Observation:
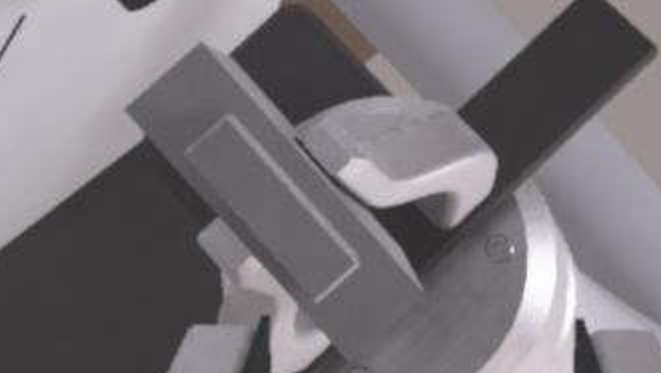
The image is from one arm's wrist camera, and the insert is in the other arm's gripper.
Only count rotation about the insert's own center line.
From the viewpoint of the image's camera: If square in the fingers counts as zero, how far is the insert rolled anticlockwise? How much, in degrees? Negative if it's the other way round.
-2
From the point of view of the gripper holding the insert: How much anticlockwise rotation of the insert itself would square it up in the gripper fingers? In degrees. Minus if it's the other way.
-2
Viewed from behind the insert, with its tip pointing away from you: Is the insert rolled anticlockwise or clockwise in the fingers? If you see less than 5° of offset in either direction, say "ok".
ok
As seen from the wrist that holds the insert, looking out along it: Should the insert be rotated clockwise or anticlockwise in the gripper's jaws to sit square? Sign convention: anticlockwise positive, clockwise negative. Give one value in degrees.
-2
